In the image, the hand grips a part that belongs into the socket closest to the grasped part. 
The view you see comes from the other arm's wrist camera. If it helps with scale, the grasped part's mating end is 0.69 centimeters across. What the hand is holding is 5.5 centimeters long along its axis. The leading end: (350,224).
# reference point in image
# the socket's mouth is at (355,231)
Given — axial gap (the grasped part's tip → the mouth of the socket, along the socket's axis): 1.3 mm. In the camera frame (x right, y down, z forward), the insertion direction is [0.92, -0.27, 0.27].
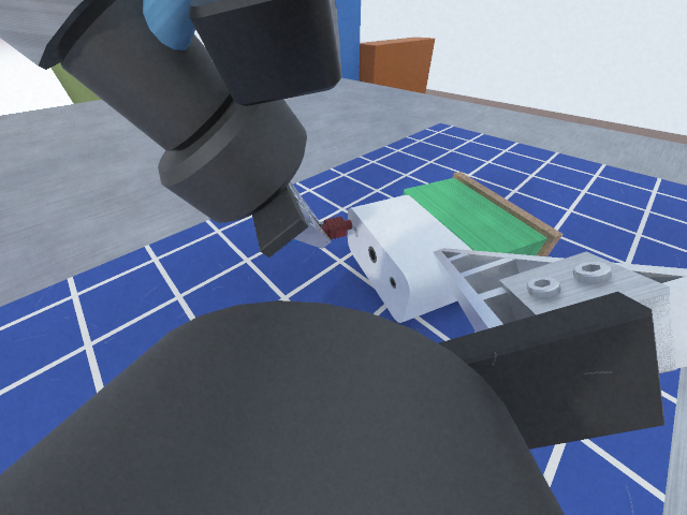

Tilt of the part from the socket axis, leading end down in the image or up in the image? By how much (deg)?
1° down
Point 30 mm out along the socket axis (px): (314,242)
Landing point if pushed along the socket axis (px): (352,223)
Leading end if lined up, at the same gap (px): (354,232)
